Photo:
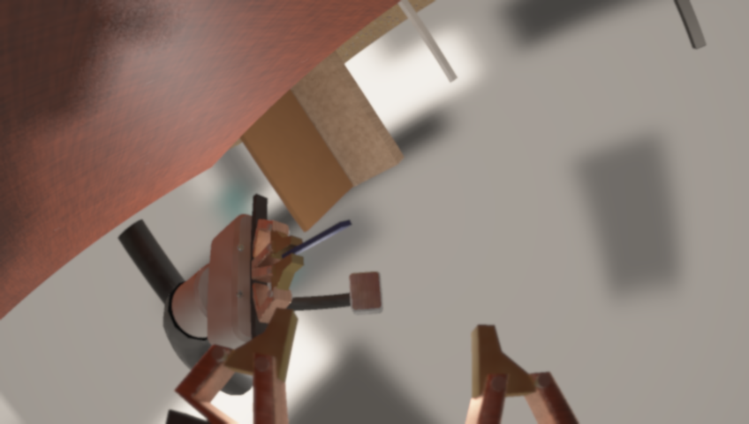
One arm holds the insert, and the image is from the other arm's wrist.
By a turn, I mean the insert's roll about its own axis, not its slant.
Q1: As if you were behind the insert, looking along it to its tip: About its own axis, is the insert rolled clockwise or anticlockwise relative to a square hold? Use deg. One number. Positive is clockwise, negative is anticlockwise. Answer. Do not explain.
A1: 26
